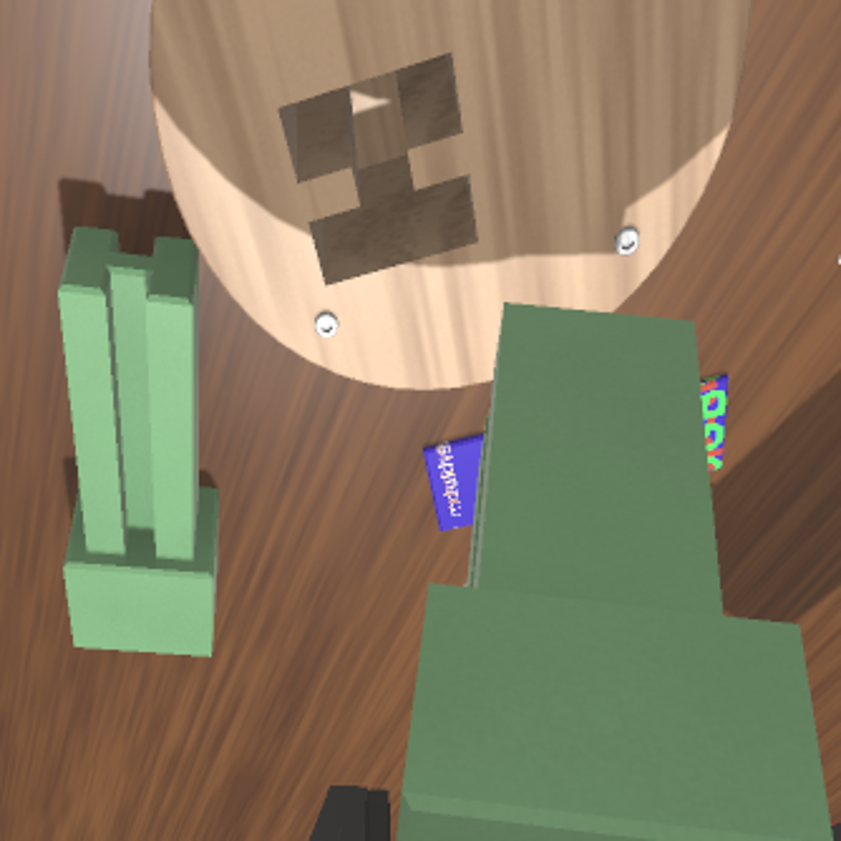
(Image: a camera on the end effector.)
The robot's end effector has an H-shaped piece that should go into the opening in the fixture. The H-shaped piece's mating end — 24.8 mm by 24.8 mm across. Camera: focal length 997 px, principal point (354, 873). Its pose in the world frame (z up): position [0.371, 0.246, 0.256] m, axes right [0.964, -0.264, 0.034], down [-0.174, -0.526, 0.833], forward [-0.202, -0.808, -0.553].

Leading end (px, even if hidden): (578, 396)
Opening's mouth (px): (383, 178)
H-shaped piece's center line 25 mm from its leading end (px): (576, 509)
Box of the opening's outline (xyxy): [277, 58, 478, 281]
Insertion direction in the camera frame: [-0.03, -0.83, 0.55]
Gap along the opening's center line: 45 mm
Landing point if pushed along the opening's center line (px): (535, 244)
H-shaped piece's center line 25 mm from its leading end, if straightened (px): (608, 507)
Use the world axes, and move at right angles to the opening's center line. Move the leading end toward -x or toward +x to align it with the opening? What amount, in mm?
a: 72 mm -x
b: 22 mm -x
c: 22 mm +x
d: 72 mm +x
b
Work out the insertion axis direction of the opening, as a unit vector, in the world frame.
[0.00, 0.00, -1.00]
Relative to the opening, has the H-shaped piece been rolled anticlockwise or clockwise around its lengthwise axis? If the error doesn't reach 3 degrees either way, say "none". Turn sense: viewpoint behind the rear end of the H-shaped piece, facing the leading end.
Clockwise
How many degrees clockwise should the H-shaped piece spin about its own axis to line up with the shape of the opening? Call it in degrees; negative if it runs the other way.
-16
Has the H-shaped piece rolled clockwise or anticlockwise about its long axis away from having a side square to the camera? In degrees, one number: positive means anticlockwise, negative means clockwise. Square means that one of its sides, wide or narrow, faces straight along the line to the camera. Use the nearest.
-12
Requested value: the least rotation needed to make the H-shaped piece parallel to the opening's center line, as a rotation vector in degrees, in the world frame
[2, 9, 0]
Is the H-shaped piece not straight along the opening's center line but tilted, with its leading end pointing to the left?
No
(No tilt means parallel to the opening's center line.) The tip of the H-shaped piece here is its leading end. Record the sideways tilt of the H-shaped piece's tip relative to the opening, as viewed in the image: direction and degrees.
Right, 9°
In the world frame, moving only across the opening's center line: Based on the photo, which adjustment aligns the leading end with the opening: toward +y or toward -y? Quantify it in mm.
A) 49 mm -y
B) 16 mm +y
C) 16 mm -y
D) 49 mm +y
B
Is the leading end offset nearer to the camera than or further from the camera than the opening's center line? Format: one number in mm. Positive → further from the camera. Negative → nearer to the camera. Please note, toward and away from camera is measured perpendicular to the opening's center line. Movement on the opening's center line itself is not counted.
17
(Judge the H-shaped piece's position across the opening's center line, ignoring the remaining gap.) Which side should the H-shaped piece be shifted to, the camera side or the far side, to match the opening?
The camera side, 17 mm.
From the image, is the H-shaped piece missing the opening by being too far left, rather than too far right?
No
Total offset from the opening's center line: 28 mm
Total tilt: 9 degrees
